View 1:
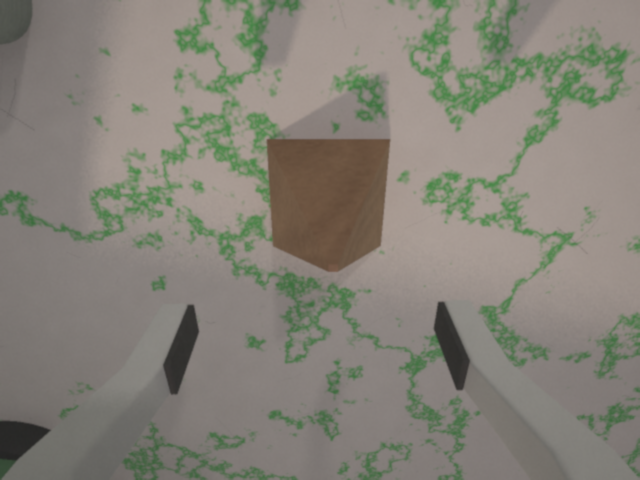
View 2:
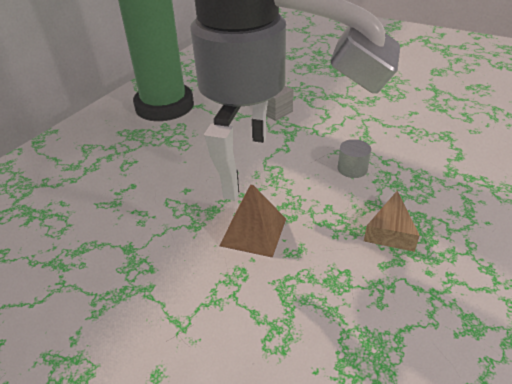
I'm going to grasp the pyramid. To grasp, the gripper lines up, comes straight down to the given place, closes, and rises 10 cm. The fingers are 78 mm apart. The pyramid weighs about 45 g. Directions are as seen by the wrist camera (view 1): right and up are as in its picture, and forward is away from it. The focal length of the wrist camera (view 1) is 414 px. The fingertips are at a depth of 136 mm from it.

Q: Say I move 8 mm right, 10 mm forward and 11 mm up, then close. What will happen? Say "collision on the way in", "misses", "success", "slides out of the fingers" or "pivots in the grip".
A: misses
